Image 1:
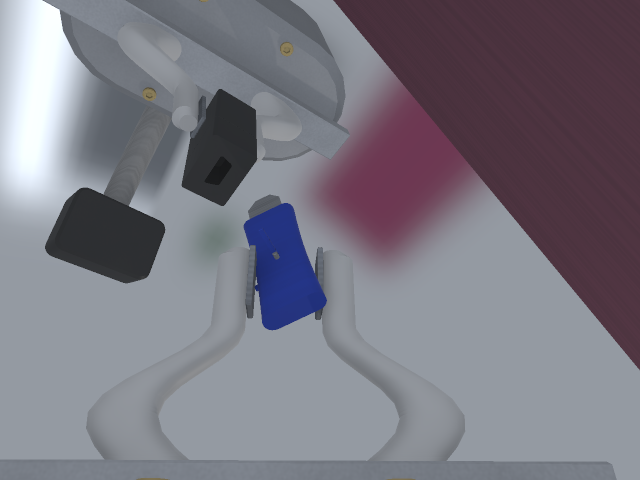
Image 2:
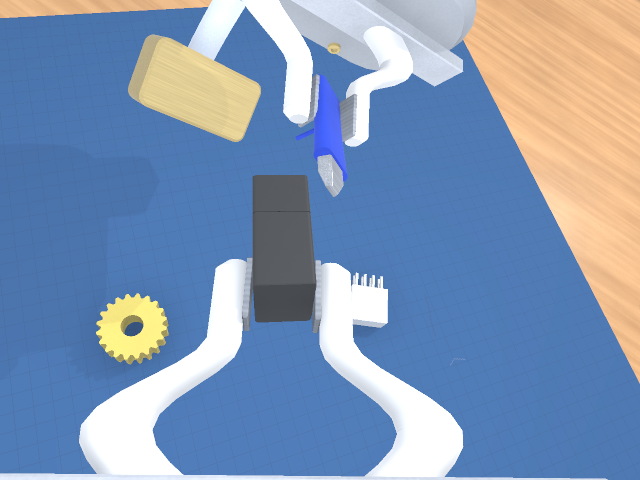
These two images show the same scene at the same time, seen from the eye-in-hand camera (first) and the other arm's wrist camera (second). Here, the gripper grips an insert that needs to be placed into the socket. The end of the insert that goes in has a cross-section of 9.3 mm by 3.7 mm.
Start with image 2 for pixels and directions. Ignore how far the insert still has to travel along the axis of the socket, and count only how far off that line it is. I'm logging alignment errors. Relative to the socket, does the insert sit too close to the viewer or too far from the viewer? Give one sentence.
It sits too far from the viewer.
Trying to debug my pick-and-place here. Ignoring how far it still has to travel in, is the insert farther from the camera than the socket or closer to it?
Farther
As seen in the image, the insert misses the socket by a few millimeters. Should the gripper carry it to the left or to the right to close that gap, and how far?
To the left, 13.7 mm
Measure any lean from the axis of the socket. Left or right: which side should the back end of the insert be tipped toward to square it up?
Left
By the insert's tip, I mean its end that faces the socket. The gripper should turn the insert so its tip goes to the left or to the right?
So the tip goes to the right.
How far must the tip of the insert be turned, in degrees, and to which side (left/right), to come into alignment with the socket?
2 degrees, right
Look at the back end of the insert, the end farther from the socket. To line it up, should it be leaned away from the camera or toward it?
Toward it
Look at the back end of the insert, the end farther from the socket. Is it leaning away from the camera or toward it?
Away
